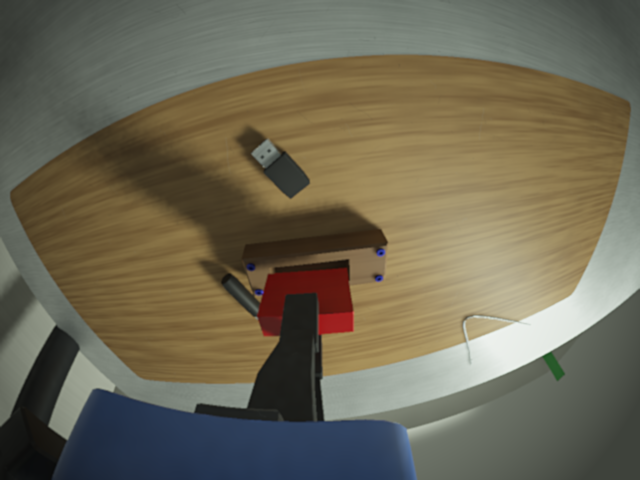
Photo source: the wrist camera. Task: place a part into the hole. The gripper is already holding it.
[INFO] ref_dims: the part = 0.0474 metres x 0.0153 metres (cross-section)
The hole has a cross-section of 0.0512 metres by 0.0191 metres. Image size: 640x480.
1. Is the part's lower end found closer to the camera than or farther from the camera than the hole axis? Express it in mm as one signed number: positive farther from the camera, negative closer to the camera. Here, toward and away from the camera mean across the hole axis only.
-4.4
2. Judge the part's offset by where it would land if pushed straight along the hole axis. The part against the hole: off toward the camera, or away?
toward the camera
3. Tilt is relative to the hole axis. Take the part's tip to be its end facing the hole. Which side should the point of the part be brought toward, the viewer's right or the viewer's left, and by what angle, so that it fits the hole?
The viewer's left, 4.1°
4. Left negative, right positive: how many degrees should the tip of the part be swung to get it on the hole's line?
-4.1°
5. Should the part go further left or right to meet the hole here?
right
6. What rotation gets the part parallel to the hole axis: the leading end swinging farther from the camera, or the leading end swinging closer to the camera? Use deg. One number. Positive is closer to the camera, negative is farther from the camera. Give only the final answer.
4.7
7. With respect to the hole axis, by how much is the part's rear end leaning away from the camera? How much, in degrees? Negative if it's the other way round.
-4.7
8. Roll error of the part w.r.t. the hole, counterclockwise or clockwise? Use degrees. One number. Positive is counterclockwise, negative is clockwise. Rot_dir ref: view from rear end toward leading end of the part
0.0
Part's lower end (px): (308, 281)
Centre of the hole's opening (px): (310, 274)
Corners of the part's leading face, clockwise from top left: (267, 273), (346, 267), (347, 287), (272, 292)
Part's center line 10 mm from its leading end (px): (307, 291)
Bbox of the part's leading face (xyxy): [267, 267, 347, 292]
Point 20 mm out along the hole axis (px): (312, 296)
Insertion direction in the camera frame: [-0.09, -0.52, 0.85]
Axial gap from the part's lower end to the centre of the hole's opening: 10.5 mm
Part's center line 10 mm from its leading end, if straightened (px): (309, 292)
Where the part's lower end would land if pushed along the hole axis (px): (307, 270)
